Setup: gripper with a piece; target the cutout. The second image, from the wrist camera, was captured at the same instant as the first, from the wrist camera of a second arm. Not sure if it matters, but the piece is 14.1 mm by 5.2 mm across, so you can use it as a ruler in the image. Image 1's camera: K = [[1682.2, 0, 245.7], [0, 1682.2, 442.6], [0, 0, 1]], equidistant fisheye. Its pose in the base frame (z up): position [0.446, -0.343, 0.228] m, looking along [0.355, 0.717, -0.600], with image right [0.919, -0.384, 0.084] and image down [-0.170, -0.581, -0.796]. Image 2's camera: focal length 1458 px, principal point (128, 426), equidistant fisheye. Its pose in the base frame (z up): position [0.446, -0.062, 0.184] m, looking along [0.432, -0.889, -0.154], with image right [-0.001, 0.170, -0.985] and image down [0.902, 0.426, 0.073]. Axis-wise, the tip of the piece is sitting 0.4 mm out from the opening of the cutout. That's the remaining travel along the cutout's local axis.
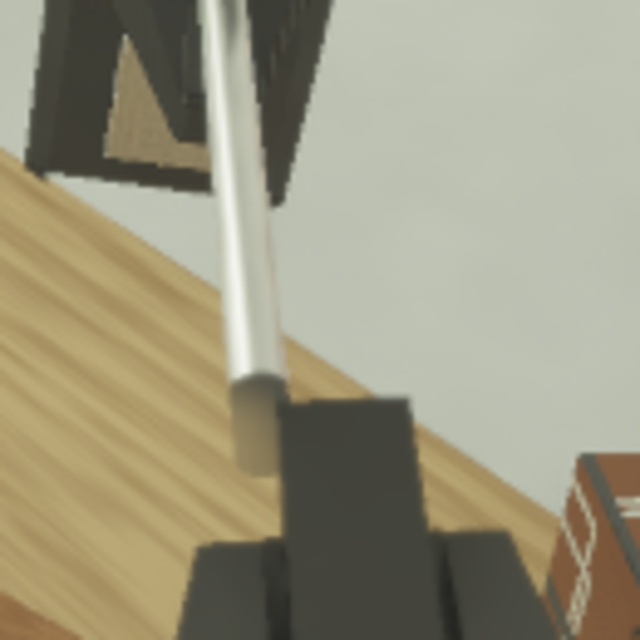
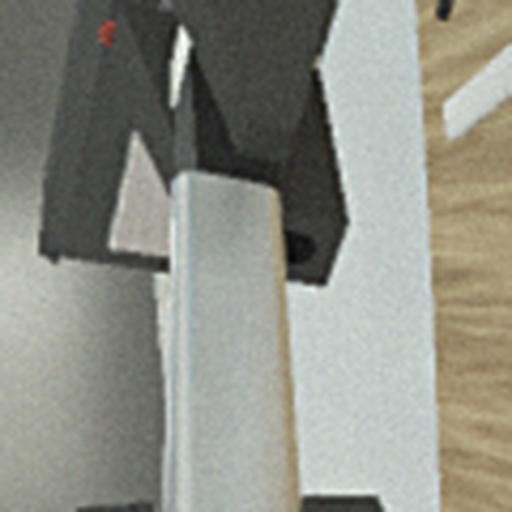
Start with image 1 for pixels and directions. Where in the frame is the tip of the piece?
(261, 426)
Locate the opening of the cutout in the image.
(342, 478)
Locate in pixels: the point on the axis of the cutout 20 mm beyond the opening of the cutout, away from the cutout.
(327, 328)
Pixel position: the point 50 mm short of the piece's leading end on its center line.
(229, 84)
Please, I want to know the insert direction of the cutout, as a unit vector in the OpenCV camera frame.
[0.04, 0.73, -0.69]
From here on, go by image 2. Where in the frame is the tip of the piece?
(226, 195)
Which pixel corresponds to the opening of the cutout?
(264, 244)
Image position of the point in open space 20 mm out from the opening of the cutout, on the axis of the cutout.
(274, 344)
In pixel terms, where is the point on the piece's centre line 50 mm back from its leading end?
(232, 470)
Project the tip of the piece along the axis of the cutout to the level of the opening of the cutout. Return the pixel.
(226, 193)
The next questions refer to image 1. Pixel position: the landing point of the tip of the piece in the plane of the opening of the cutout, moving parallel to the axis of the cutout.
(261, 429)
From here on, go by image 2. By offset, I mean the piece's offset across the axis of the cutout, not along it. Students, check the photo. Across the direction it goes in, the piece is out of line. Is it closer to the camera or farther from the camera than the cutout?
Closer
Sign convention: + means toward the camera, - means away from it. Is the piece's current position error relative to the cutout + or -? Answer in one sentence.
The error is +.
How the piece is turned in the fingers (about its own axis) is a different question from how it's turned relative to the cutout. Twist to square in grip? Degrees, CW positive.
-14°
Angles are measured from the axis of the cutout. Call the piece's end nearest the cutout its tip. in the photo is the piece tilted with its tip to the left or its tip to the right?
right
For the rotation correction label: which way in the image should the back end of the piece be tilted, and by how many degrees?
Right, 2°
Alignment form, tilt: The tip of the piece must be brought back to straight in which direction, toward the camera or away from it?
The tip must be brought back 2° toward the camera.
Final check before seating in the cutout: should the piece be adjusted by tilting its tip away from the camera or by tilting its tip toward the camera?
It should be adjusted by tilting its tip 2° toward the camera.
